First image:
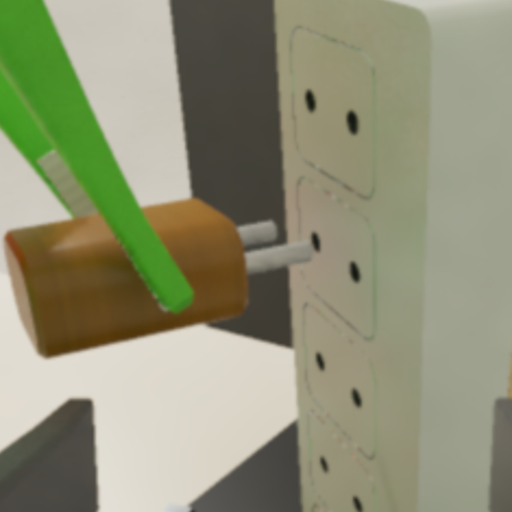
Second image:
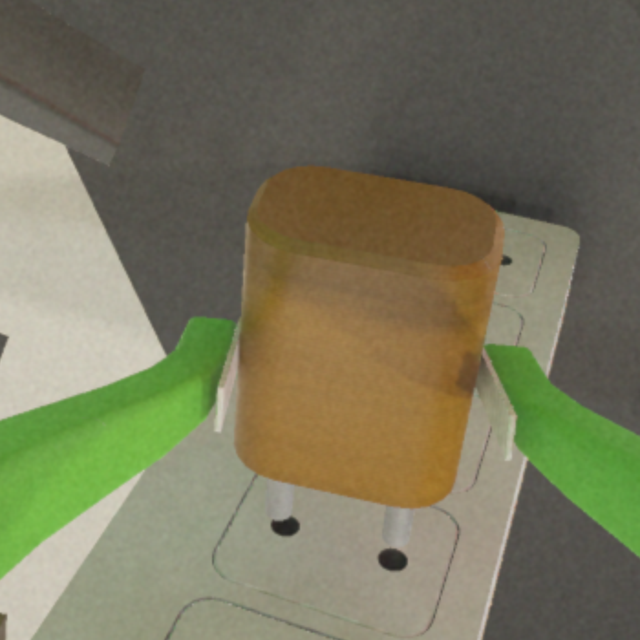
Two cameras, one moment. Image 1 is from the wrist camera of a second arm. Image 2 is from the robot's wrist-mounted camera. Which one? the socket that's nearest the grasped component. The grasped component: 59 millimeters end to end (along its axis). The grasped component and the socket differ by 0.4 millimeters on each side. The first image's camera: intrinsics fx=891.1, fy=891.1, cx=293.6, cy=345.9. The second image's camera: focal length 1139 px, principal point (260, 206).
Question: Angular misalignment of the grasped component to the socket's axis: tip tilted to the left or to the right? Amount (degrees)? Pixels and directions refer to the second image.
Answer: 1 degree left
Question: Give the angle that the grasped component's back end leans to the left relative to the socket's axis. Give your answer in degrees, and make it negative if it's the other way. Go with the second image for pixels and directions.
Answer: -1
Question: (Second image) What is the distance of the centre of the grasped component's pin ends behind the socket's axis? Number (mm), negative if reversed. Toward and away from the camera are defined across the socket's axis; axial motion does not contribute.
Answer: -6.3
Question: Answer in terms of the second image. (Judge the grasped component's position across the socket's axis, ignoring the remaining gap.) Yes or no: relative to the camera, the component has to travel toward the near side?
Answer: No
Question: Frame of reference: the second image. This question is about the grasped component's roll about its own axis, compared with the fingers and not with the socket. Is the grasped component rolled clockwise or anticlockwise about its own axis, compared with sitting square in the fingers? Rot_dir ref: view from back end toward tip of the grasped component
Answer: clockwise
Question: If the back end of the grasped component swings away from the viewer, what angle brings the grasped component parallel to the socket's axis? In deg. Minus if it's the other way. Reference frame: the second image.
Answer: +2
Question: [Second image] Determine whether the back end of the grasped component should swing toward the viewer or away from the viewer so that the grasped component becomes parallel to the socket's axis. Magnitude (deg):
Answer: 2 degrees away
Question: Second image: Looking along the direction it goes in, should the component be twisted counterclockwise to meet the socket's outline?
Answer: No.
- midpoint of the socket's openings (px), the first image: (334, 256)
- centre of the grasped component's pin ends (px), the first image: (291, 240)
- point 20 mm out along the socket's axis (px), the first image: (254, 276)
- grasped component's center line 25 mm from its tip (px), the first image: (184, 261)
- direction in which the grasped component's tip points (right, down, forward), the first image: [0.91, -0.22, 0.35]
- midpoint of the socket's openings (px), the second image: (338, 542)
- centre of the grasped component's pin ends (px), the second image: (336, 525)
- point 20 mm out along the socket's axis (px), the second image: (349, 453)
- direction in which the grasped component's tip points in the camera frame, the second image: [-0.06, 0.84, 0.54]
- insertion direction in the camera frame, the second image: [-0.05, 0.86, 0.51]
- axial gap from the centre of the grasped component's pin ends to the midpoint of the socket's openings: 10.3 mm
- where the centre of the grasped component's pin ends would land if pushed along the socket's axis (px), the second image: (330, 570)
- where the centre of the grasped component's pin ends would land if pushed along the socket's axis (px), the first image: (332, 230)
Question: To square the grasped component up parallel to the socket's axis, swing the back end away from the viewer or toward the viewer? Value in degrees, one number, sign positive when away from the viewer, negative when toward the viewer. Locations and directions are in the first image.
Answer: 0
